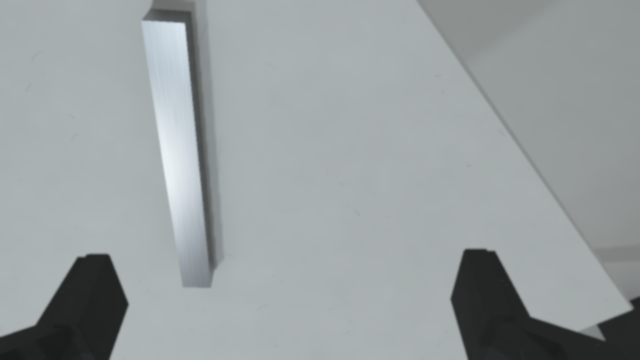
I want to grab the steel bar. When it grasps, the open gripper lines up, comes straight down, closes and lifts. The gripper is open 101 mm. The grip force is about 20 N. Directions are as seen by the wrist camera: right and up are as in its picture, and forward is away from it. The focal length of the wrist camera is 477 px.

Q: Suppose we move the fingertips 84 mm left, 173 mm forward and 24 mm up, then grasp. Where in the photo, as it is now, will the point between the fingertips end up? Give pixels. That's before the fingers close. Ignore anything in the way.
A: [179, 187]

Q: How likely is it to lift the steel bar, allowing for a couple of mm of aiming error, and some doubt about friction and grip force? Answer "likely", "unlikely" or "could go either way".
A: unlikely
